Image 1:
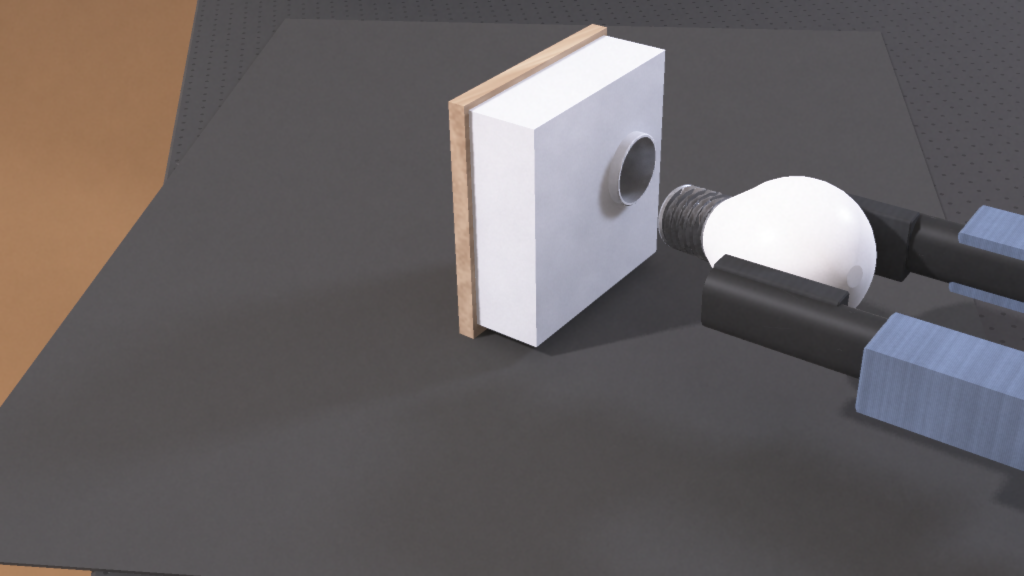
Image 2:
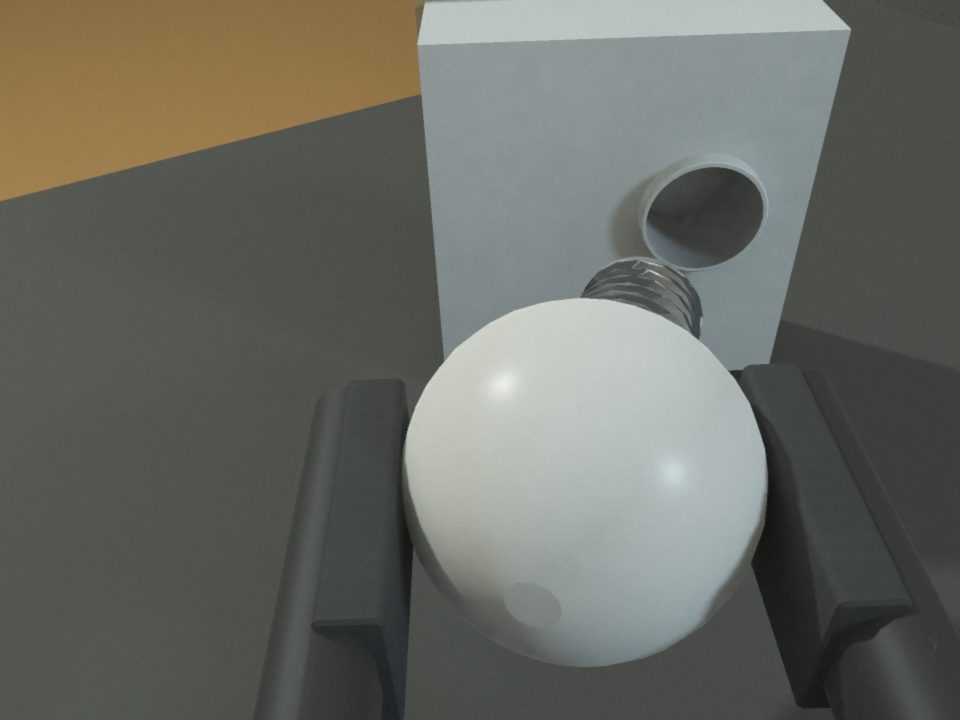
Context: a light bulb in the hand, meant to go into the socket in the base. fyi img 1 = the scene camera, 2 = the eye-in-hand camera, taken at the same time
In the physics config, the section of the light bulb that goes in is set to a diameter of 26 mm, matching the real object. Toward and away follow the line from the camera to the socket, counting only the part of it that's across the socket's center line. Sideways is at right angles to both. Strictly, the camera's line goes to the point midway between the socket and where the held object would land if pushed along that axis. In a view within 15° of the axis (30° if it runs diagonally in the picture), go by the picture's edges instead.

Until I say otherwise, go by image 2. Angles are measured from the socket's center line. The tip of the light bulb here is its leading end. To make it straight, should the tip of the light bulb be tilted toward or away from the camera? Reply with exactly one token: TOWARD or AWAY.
TOWARD

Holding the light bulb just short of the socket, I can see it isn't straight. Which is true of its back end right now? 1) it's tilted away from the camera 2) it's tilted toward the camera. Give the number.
2

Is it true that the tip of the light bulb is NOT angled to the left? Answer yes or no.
yes

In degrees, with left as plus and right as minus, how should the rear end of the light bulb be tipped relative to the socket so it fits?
-13°

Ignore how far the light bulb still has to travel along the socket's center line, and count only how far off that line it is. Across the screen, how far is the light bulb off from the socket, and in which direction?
19 mm to the left

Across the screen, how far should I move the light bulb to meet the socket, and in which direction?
19 mm to the right
